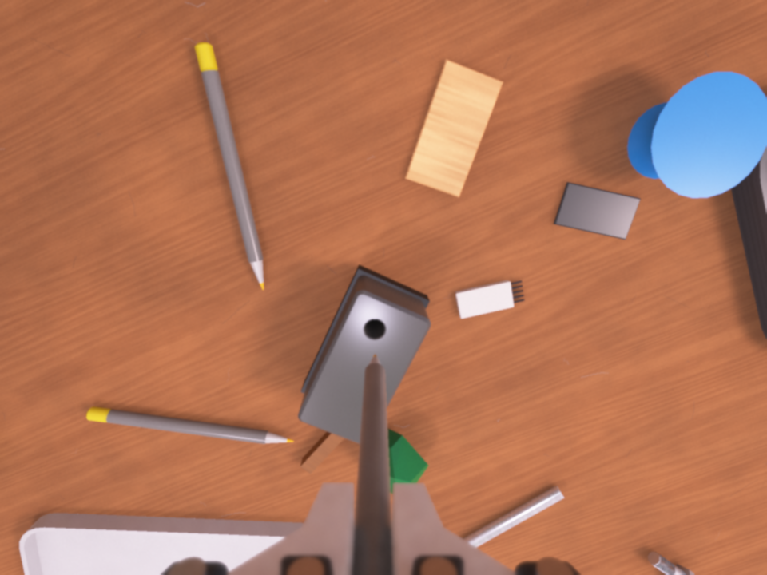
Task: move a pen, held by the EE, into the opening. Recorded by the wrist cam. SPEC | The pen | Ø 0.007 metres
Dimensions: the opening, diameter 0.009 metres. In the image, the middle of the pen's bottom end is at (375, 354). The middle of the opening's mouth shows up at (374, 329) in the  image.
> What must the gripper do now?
Tilt the pen's back end 2° away from the viewer, pivoting on its leading end. Shift the pen 1 mm toward the viewer. Then guide it straight in.
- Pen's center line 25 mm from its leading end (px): (374, 386)
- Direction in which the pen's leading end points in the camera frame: [-0.01, -0.24, 0.97]
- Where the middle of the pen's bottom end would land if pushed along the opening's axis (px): (374, 331)
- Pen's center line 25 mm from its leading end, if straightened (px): (375, 389)
